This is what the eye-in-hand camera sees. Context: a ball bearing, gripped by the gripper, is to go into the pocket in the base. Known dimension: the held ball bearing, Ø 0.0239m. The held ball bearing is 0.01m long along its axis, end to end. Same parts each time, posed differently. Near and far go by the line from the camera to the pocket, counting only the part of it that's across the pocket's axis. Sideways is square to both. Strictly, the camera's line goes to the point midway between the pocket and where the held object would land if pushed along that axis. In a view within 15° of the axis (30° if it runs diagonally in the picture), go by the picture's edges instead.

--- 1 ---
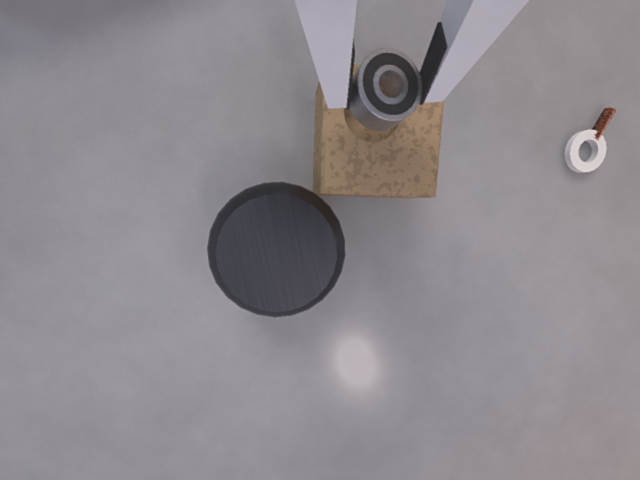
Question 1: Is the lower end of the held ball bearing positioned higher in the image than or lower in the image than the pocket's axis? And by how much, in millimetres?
1 mm higher
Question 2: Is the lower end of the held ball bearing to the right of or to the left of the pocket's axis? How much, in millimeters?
2 mm left
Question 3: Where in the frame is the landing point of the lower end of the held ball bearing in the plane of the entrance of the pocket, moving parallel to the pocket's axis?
(367, 109)

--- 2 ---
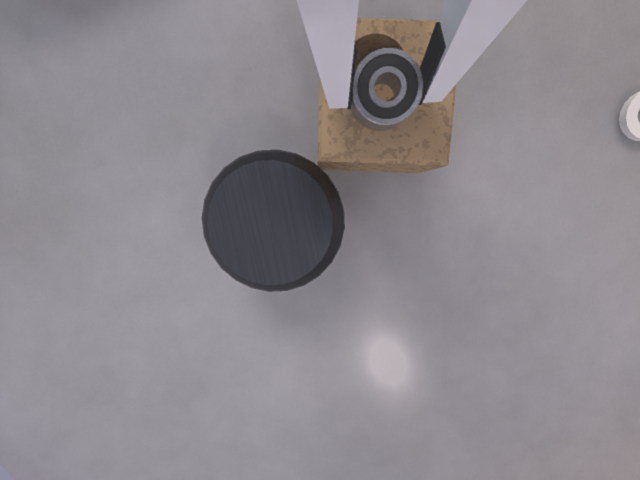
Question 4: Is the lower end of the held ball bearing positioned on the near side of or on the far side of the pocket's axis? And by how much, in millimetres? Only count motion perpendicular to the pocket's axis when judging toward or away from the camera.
10 mm to the near side
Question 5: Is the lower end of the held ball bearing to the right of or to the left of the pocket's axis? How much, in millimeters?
7 mm right
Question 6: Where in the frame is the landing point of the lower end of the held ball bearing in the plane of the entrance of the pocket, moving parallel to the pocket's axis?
(378, 101)

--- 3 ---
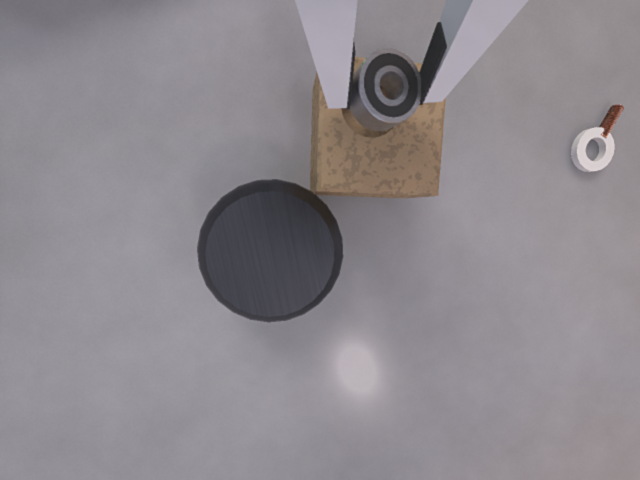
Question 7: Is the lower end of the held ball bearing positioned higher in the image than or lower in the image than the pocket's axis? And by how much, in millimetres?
0 mm
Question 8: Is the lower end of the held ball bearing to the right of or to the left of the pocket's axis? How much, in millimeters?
0 mm
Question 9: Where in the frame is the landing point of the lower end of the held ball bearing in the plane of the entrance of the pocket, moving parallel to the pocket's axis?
(370, 105)
